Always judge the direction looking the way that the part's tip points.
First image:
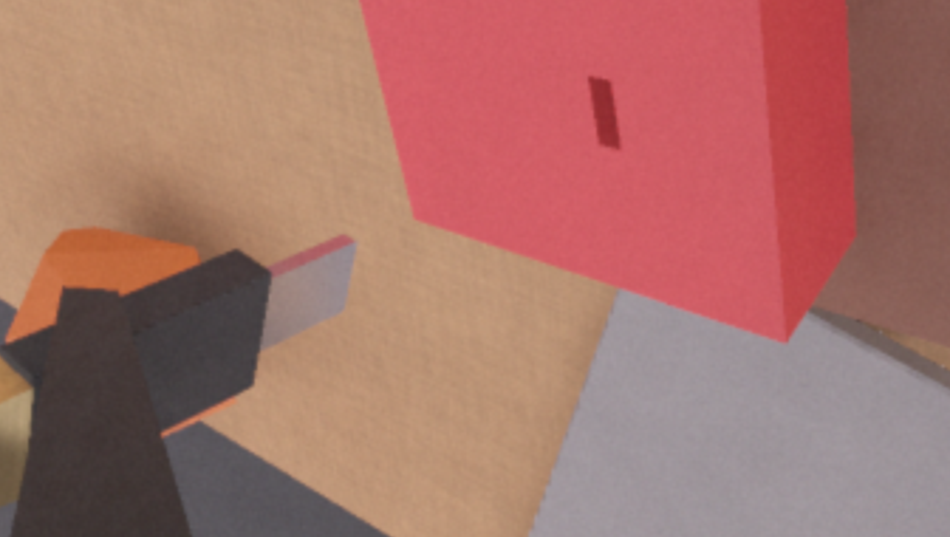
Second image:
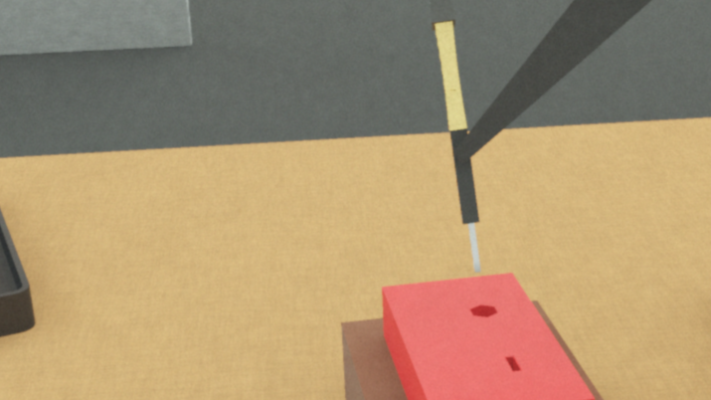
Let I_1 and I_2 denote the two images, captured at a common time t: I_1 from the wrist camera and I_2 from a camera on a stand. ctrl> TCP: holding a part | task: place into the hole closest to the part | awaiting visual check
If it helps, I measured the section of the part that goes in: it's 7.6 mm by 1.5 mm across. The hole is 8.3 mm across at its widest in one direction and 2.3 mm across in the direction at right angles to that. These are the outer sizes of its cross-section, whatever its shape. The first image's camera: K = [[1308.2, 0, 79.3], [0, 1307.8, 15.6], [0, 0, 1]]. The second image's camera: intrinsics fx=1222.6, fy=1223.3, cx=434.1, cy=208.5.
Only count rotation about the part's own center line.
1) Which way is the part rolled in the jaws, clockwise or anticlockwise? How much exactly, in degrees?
0 degrees
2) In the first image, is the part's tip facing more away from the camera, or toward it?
Away
